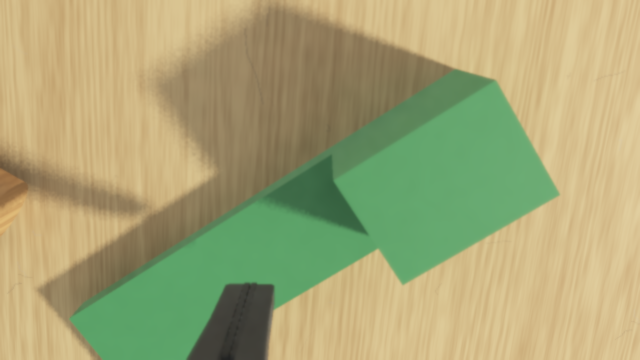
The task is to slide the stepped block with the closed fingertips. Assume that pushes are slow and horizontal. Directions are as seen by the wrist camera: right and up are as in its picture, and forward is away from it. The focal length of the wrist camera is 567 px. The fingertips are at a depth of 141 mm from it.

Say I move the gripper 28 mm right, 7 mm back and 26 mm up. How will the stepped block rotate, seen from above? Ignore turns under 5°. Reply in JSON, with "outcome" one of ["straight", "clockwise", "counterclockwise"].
{"outcome": "straight"}
